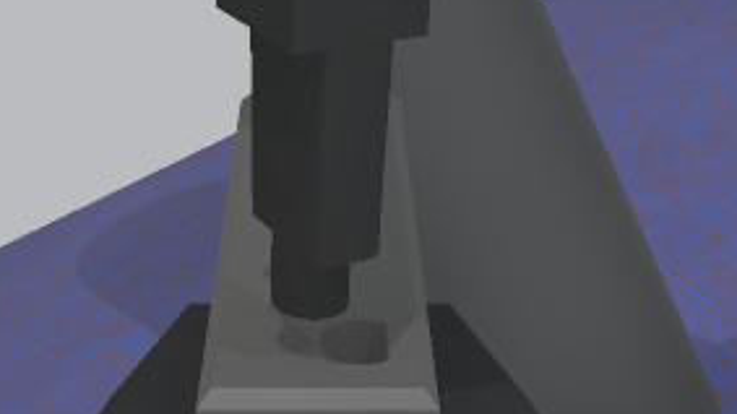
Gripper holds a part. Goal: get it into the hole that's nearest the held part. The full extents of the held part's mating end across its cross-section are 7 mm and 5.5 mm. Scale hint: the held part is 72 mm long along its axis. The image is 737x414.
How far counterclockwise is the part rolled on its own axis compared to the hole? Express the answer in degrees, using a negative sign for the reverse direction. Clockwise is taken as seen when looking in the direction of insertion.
29
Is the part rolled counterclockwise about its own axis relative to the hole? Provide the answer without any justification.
yes
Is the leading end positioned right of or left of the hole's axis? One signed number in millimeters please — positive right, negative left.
-4.3
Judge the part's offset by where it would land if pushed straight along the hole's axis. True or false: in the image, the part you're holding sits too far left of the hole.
True
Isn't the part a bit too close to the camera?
Yes
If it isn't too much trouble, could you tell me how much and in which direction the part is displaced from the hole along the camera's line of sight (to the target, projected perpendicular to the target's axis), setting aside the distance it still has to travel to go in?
1.1 mm toward the camera
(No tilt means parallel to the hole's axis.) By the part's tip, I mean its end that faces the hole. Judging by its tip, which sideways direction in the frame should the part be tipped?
Right
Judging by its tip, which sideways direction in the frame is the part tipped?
Left
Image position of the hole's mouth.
(360, 341)
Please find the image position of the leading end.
(311, 301)
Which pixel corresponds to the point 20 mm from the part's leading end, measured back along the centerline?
(317, 79)
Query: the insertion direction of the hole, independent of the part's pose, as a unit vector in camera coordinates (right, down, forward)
[0.00, 0.95, 0.30]
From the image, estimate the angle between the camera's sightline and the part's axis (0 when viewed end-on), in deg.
63°
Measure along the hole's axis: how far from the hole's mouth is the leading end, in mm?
4.5 mm
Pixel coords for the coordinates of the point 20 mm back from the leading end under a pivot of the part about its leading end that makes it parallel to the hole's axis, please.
(310, 80)
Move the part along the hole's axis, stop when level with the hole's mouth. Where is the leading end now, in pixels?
(311, 347)
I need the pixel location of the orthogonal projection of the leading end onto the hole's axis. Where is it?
(361, 295)
